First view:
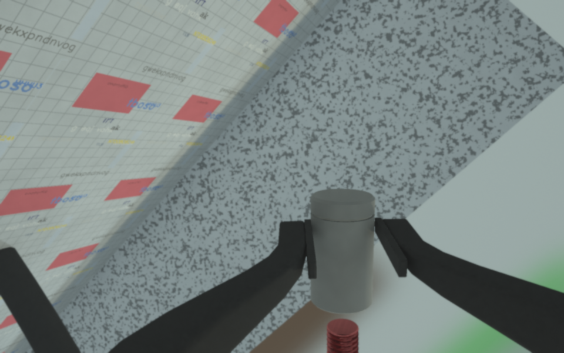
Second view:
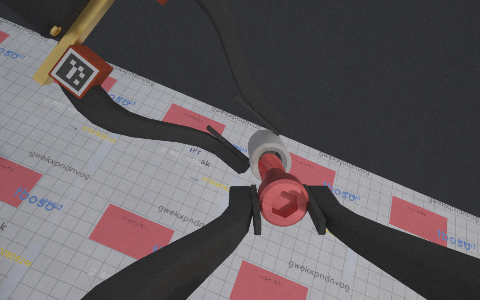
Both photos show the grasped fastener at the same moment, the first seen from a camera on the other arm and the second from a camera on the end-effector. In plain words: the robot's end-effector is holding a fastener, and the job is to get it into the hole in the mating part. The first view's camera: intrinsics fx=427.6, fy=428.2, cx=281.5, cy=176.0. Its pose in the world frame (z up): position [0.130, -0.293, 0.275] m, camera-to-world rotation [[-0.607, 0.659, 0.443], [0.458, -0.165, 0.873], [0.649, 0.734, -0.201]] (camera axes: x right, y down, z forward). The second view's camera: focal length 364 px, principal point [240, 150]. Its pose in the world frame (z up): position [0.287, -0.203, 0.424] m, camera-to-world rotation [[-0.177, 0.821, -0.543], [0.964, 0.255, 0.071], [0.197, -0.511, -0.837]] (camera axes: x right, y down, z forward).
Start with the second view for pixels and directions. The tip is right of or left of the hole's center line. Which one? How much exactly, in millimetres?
Left, 0.8 mm
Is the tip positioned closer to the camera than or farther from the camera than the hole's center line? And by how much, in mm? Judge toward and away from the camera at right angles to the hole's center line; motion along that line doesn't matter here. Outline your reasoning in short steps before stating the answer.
The second view: tip at [269, 164], hole at [271, 163]
The first view: tip at [342, 326], hole at [341, 299]
Let g be the gap along the axis, d the offset away from the second view's camera, and s the offset to the right in the second view
s ≈ -0.8 mm
In the second view it looks 0.3 mm out along the axis: 0.29 g + 0.96 d + 0.01 s = 0.3
In the first view it looks 7.8 mm out along the axis: 0.9 g - 0.35 d - 0.27 s = 7.8
Solving: g = 7.7 mm, d = -2.0 mm
So: Closer, 2.0 mm
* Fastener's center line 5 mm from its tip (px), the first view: [342, 341]
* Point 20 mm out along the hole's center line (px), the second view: [275, 177]
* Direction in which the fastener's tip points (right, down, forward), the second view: [-0.02, -0.23, 0.97]
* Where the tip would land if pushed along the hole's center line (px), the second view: [267, 159]
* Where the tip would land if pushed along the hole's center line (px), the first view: [342, 302]
